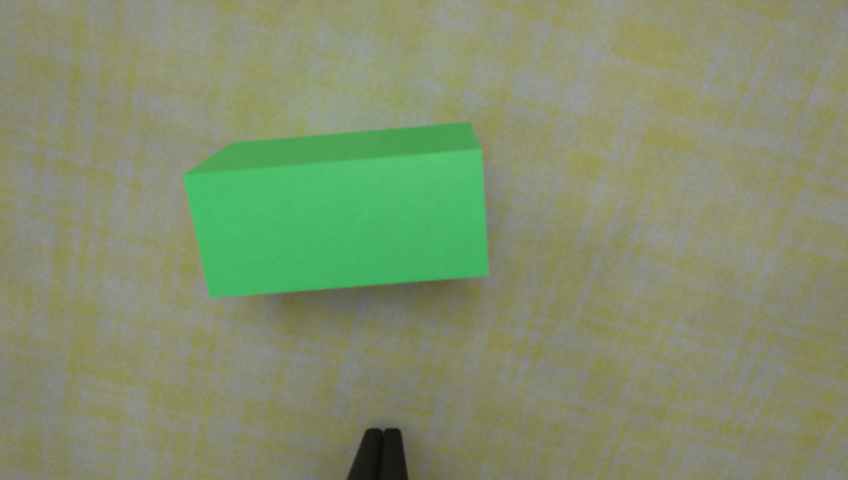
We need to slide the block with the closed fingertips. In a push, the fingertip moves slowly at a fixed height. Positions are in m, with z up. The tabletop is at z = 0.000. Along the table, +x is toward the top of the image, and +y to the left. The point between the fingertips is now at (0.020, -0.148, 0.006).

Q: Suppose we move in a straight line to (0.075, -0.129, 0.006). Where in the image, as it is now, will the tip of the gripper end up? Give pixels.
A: (269, 191)

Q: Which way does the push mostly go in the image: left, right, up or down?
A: up

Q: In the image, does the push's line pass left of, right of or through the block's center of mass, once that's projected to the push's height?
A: Left of it

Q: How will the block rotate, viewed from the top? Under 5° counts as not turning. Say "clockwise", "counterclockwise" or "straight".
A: clockwise
